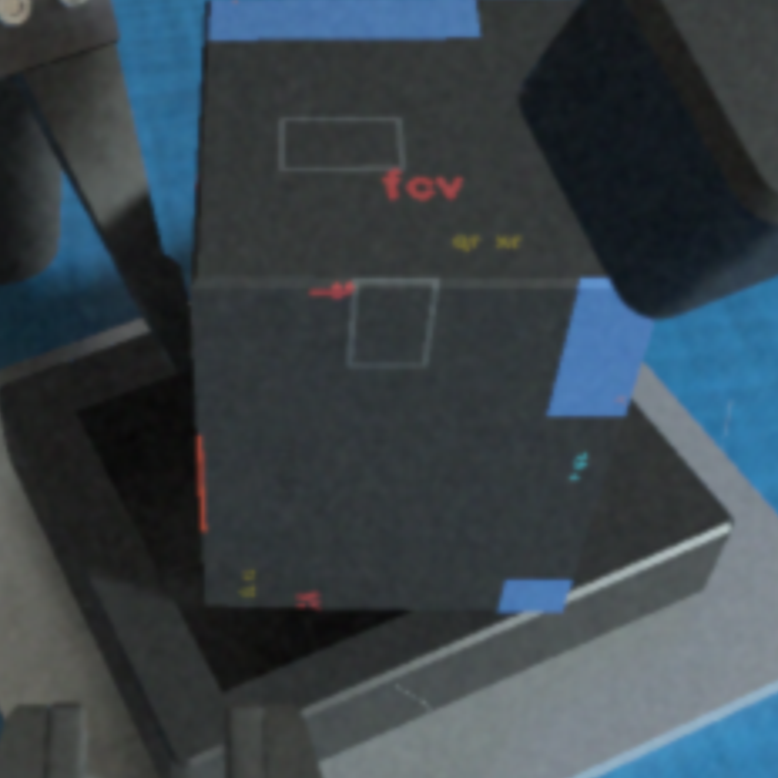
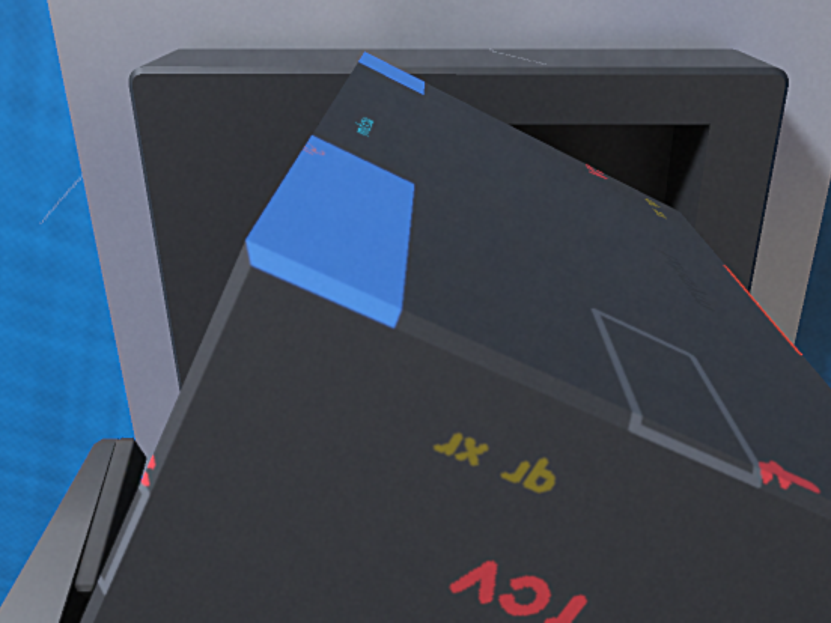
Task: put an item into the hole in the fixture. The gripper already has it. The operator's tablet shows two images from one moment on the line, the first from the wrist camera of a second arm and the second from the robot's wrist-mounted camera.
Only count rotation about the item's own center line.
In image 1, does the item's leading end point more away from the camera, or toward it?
away
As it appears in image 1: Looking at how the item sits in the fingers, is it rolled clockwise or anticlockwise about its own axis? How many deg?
27° clockwise
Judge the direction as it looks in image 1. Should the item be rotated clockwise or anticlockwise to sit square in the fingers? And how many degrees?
27° anticlockwise
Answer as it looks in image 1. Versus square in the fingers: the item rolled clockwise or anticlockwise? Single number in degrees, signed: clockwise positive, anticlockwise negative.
27
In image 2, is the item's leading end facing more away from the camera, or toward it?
away
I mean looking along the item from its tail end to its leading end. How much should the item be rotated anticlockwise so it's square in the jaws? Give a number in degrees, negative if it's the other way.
27
